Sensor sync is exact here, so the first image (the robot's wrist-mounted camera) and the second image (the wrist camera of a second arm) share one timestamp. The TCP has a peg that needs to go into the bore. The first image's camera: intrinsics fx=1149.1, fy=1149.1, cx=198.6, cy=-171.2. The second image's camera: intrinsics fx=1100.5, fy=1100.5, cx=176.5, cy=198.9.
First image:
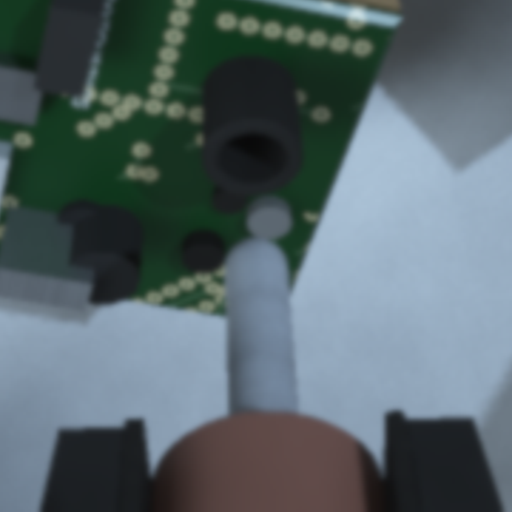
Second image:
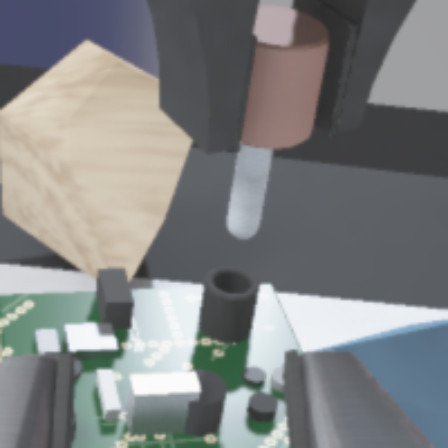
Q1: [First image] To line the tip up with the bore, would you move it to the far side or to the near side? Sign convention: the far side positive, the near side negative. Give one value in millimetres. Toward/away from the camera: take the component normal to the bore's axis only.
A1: -0.5
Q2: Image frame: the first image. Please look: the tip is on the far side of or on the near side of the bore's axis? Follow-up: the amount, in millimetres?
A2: 0.5 mm to the far side
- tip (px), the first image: (255, 246)
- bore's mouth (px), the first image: (252, 161)
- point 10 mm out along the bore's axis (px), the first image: (256, 246)
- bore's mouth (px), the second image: (232, 281)
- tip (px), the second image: (240, 235)
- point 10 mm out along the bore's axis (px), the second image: (240, 231)
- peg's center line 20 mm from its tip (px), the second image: (259, 127)
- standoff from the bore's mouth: 9.5 mm
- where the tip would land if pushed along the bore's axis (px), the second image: (233, 283)
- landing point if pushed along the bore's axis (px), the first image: (251, 165)
